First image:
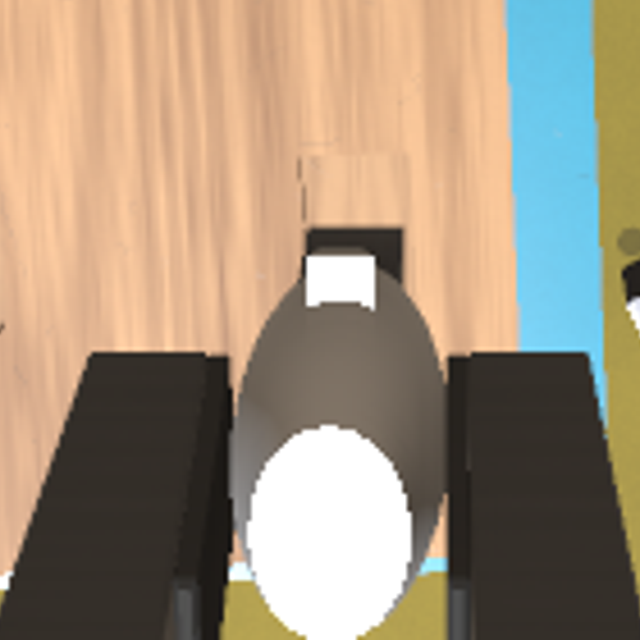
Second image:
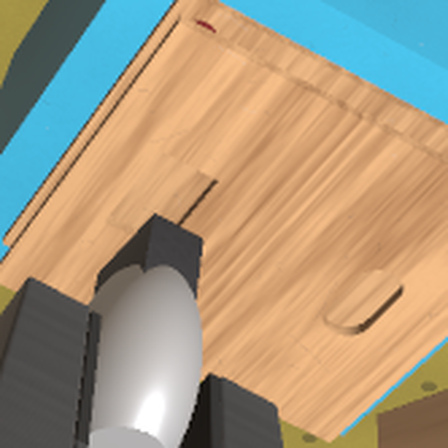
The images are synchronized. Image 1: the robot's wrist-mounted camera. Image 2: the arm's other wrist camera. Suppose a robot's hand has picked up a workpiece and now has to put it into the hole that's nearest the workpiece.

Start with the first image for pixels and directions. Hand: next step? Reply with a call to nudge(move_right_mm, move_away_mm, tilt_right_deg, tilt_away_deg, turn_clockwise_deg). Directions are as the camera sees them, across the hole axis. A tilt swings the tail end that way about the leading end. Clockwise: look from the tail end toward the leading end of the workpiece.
nudge(-0.3, -0.2, 1, 2, -2)

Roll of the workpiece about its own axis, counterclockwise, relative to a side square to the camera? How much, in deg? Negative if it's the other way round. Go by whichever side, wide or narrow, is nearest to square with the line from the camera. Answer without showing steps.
+6.9
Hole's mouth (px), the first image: [359, 247]
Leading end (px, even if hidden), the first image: [357, 311]
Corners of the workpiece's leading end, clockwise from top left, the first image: [311, 226], [401, 226], [402, 395], [312, 394]
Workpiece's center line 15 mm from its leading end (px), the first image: [344, 413]
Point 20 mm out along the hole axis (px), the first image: [347, 379]
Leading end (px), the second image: [150, 253]
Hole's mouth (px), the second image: [160, 201]
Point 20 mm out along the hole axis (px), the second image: [140, 316]
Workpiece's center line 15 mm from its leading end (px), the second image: [133, 350]
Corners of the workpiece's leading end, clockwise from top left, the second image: [154, 212], [201, 237], [146, 292], [101, 269]
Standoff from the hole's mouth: 10 mm
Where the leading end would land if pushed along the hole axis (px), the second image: [159, 200]
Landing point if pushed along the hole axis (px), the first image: [362, 250]
